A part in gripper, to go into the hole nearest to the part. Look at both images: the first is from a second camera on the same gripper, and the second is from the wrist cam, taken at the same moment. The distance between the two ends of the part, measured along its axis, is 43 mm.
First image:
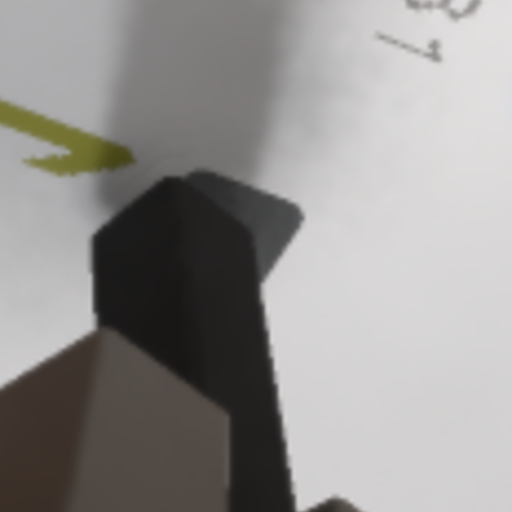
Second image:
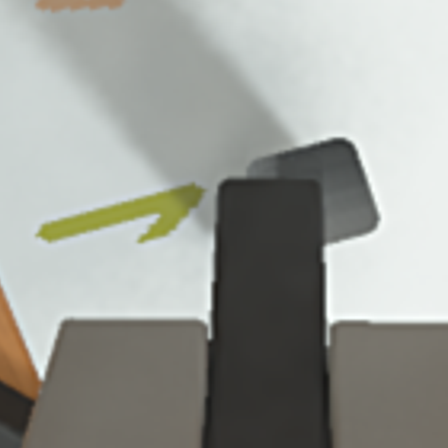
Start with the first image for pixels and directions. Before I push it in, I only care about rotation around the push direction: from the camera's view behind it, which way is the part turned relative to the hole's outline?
Clockwise
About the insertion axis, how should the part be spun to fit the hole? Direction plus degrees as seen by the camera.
CCW 18°
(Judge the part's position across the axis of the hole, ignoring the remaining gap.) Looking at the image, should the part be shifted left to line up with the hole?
No
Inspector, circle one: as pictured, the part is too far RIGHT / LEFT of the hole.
Left
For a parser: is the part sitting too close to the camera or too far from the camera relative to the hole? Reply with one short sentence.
It is too close to the camera.
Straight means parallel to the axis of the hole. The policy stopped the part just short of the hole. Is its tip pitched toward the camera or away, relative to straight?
Its tip is pitched toward the camera.
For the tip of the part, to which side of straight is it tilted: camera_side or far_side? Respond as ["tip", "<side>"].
["tip", "camera_side"]
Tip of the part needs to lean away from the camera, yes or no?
Yes
